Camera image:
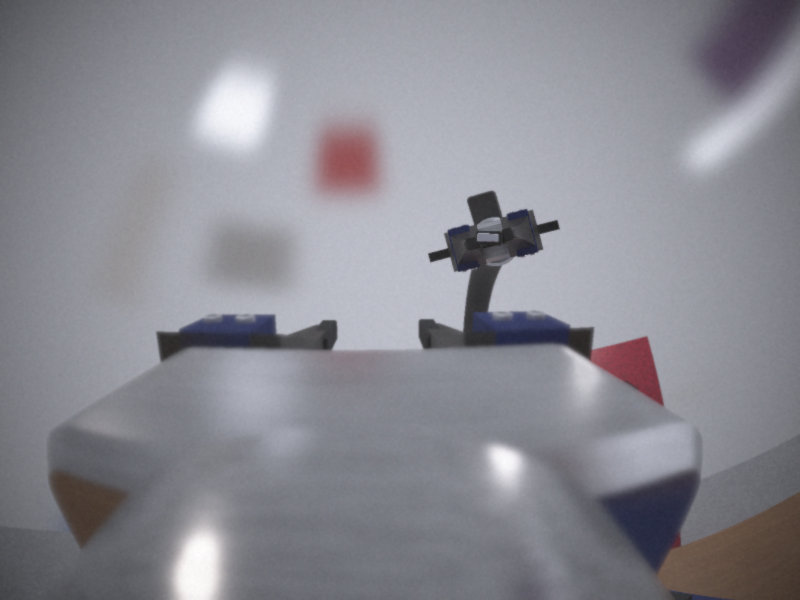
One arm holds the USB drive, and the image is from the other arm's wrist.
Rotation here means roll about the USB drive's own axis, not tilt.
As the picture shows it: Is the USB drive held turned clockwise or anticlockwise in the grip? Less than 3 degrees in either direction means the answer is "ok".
Clockwise

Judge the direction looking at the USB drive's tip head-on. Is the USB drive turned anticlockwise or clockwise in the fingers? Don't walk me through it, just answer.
Clockwise

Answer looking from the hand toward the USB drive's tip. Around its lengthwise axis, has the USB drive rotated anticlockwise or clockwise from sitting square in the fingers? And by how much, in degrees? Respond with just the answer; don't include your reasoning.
Anticlockwise, 15 degrees
